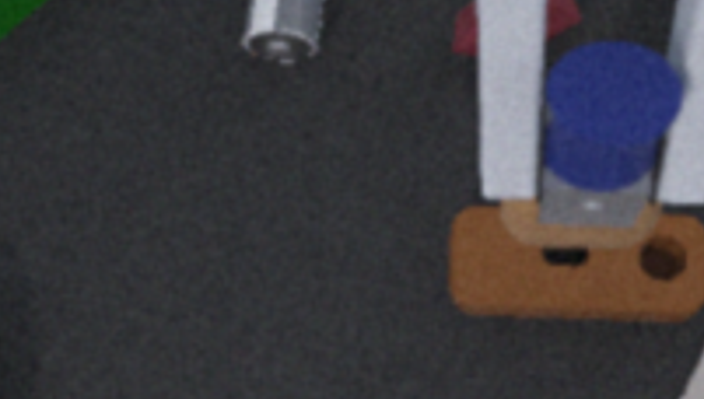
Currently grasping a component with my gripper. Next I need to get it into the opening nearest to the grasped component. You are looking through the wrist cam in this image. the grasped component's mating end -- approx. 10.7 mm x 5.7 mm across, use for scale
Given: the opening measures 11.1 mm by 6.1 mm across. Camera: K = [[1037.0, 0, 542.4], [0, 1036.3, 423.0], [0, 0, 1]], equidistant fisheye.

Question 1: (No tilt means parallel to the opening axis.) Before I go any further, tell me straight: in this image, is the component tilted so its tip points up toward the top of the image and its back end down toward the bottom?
Yes
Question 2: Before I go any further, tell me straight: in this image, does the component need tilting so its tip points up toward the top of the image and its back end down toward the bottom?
No
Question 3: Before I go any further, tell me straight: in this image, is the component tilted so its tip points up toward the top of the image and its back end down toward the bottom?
Yes
